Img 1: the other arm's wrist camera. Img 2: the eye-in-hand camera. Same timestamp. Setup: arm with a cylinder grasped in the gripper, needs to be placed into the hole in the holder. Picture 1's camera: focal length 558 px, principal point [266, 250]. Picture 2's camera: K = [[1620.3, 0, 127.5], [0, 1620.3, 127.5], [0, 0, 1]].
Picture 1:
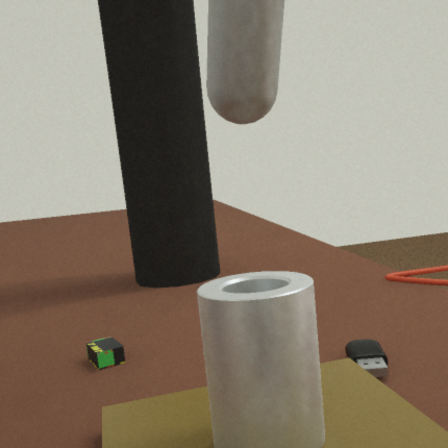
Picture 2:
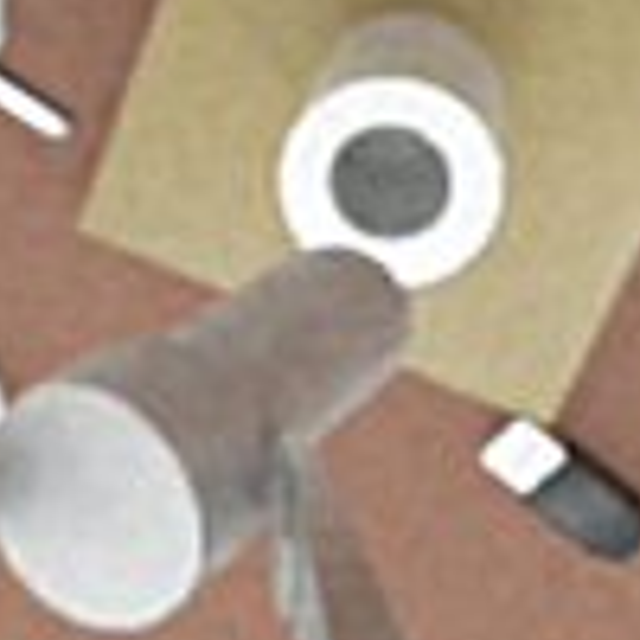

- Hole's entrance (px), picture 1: [255, 283]
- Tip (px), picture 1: [240, 122]
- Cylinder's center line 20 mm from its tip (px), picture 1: [244, 52]
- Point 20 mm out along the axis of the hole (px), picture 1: [249, 220]
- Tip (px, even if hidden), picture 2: [364, 295]
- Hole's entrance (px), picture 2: [389, 184]
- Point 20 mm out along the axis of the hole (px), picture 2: [380, 224]
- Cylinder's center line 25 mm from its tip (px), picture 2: [288, 353]
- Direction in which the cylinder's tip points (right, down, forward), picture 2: [0.51, -0.21, 0.83]
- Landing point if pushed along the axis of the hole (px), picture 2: [388, 185]
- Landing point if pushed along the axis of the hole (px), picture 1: [255, 283]
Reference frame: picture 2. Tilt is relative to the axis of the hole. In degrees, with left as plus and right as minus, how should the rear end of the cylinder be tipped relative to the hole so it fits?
-18.4°
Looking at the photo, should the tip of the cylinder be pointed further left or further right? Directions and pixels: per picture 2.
It should be pointed further left.
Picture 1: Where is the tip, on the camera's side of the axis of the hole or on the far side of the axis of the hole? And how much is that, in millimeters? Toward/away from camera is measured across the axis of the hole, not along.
0 mm
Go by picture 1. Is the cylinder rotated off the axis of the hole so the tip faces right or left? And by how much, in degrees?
8.3° left
